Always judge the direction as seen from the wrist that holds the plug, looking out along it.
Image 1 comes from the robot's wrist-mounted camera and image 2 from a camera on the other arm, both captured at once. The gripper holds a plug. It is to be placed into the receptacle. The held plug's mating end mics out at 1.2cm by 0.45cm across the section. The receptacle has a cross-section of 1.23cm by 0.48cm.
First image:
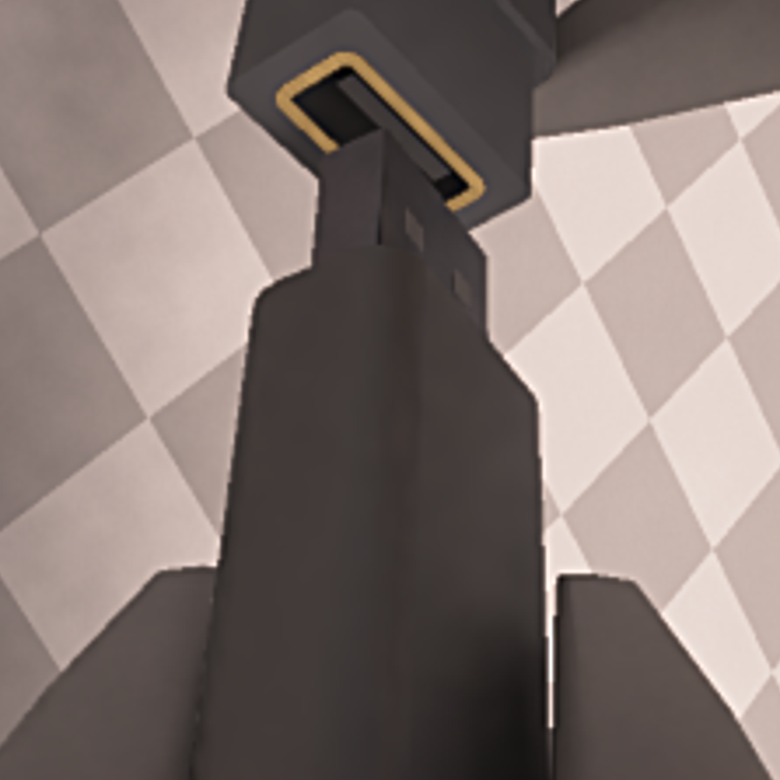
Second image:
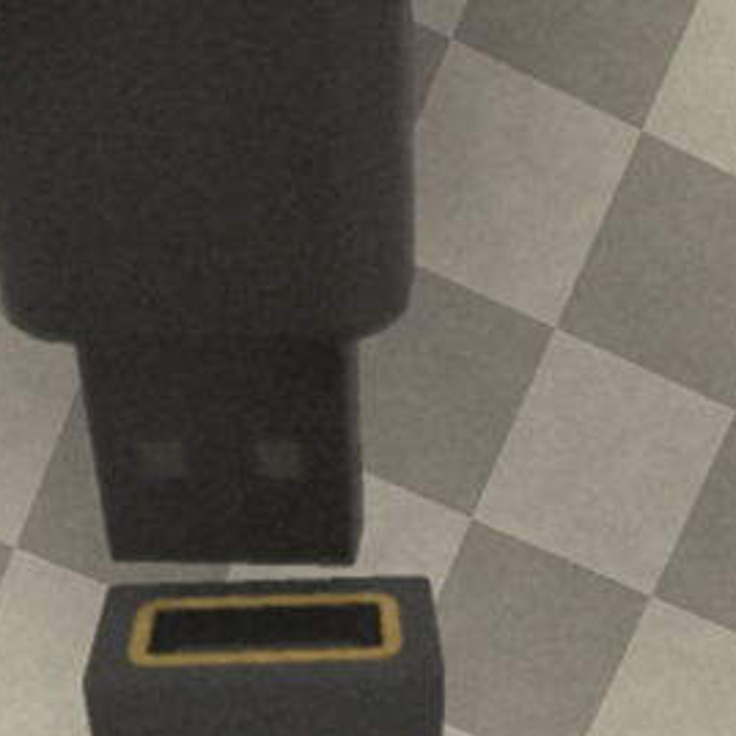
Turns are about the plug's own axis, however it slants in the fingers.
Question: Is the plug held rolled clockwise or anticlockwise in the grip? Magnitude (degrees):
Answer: 29 degrees anticlockwise
